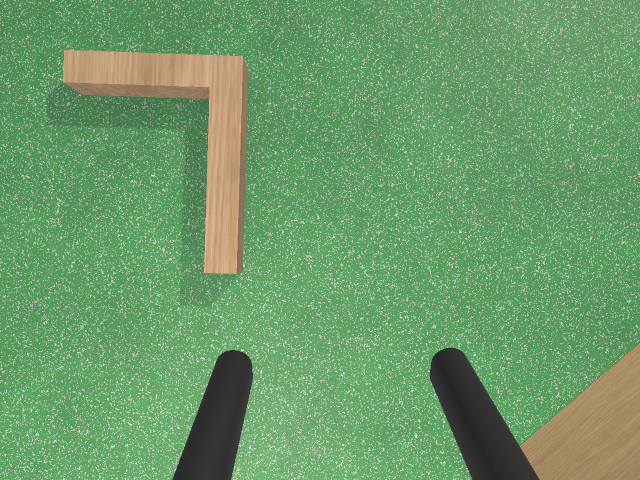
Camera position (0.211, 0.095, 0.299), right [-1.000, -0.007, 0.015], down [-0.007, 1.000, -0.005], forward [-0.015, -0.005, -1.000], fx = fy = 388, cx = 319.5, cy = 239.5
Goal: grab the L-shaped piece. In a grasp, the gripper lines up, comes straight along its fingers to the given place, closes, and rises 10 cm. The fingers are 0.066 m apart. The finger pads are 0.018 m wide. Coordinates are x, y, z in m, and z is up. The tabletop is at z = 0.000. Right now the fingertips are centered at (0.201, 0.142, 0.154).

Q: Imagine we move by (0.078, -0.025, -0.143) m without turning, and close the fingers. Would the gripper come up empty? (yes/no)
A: no

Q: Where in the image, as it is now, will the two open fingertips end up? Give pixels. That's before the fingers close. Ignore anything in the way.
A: (176, 271) and (266, 271)
